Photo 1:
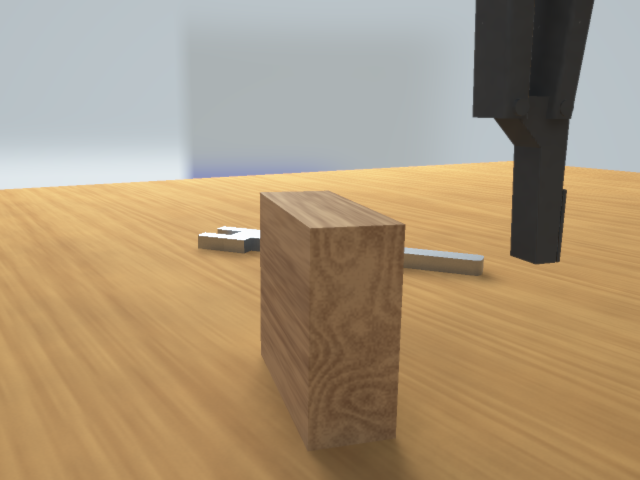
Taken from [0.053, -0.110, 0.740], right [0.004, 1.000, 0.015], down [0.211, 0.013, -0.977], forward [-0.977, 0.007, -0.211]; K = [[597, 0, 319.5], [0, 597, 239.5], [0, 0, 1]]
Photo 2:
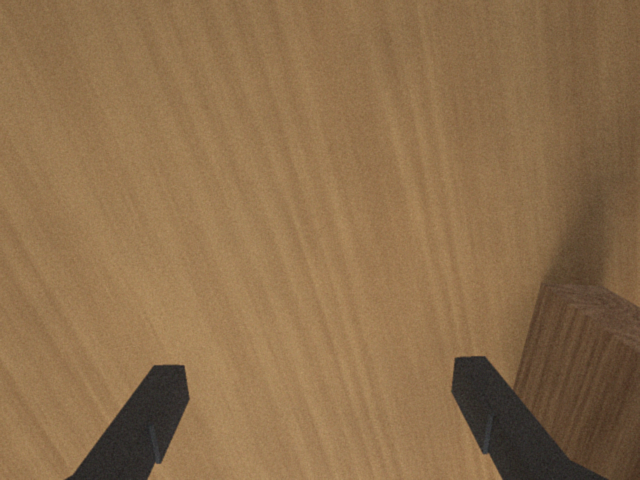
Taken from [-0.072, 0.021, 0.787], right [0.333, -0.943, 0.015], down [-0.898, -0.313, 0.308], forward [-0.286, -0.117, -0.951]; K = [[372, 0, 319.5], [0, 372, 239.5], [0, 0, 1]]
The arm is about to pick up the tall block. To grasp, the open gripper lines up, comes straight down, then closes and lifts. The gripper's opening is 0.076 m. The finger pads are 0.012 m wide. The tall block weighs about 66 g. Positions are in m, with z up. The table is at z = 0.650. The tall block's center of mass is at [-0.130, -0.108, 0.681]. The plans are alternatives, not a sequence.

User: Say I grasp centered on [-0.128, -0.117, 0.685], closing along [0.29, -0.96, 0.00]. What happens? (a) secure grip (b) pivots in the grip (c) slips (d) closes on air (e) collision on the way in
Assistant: a

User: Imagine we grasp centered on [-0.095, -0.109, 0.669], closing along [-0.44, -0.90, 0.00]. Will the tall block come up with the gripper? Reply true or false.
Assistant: false

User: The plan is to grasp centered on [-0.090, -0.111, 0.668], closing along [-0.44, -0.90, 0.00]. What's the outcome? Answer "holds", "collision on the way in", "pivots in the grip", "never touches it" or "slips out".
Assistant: slips out

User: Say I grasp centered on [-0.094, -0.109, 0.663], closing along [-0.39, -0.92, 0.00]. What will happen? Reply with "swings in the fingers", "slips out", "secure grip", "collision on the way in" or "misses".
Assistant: slips out

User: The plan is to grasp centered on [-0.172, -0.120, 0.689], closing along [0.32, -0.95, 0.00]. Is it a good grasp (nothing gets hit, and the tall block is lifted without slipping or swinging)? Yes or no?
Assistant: No

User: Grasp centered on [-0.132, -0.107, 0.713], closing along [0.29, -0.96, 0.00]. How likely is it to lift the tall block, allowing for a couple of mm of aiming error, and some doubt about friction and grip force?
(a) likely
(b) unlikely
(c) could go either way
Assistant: c

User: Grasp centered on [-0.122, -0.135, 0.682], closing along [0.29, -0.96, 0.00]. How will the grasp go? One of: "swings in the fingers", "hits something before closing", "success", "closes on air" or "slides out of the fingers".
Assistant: hits something before closing

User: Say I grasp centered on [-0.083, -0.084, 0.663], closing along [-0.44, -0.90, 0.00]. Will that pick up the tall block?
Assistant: No.

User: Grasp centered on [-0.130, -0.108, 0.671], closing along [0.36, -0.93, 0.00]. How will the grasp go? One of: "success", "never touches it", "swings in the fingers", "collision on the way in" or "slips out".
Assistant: success

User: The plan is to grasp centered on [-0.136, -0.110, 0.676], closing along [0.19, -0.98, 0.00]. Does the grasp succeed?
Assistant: Yes.
